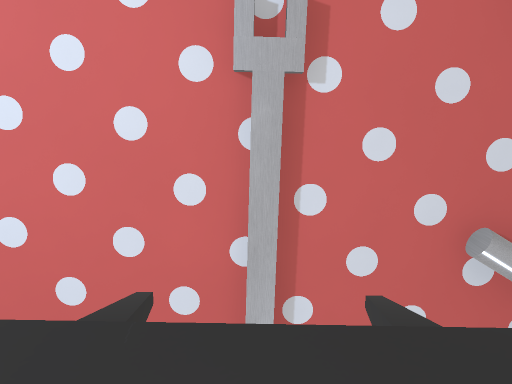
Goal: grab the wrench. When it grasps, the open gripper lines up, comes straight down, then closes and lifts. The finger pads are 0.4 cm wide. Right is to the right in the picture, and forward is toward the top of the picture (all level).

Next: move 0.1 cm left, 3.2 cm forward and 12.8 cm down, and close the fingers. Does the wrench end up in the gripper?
Yes
